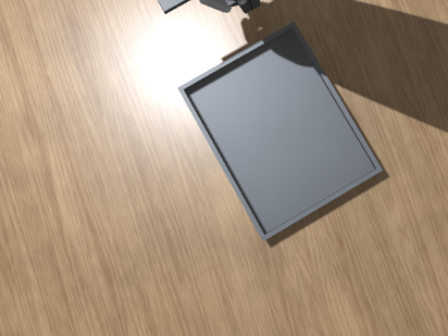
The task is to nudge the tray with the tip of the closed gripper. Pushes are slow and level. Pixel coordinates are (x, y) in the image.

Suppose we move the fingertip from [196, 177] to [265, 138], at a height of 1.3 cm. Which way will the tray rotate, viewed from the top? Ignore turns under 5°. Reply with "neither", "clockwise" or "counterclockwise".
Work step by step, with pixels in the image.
In the image, it goes mostly right.
The center of mass is at [279, 129].
The push's line passes through the center of mass.
Pushing right, through the center of mass, slides it with almost no turn.
Answer: neither
